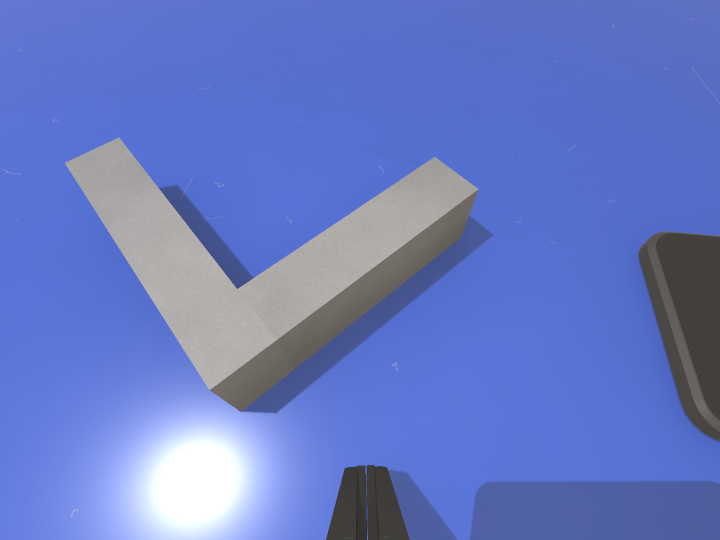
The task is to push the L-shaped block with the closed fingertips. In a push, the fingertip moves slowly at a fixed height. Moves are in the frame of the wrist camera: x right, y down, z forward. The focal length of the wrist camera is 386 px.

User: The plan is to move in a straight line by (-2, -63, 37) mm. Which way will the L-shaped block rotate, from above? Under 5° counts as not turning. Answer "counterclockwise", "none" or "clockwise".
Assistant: counterclockwise

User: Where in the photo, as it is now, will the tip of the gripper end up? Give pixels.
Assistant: (359, 242)

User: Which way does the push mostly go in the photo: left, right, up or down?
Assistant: up
